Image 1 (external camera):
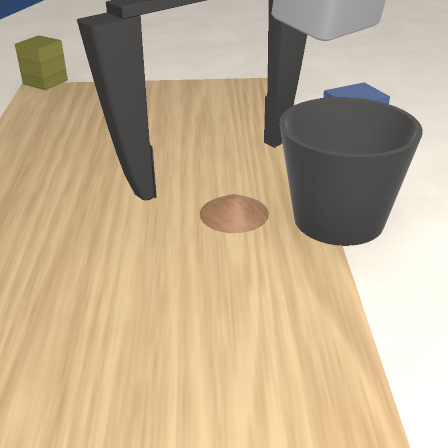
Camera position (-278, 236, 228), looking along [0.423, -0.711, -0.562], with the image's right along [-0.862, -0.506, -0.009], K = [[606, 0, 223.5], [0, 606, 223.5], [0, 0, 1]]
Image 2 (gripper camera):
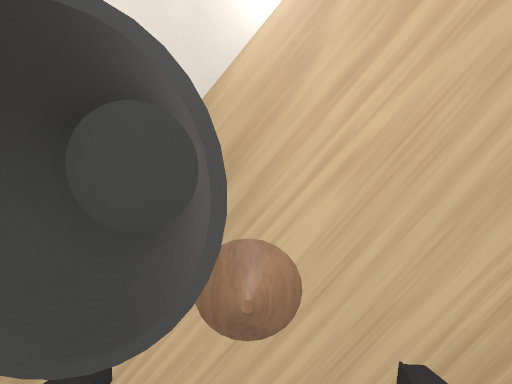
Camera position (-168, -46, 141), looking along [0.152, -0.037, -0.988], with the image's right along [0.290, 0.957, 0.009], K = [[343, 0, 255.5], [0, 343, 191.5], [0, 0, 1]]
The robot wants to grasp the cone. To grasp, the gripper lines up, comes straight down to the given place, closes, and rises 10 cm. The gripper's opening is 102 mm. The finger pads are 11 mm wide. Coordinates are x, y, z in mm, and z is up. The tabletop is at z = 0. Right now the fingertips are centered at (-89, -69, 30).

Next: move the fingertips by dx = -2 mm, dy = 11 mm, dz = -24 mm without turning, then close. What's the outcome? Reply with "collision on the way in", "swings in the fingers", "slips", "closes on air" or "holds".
slips
